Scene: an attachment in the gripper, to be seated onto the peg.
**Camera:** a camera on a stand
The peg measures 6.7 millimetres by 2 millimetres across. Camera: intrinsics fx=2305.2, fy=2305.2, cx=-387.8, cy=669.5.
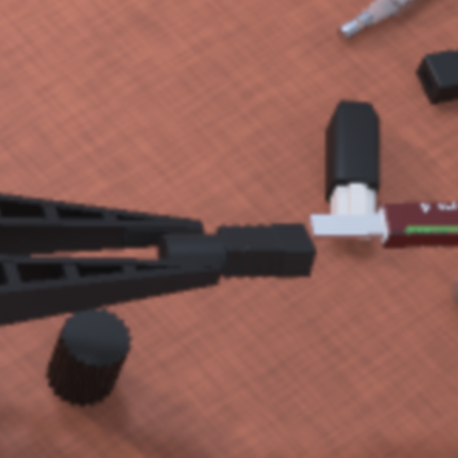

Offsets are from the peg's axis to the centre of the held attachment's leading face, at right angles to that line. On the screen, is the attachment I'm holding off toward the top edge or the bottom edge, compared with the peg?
bottom
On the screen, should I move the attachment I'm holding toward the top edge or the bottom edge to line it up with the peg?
top
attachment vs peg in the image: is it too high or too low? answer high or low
low
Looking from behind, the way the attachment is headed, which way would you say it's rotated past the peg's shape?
Counterclockwise.
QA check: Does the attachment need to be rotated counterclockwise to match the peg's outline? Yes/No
No
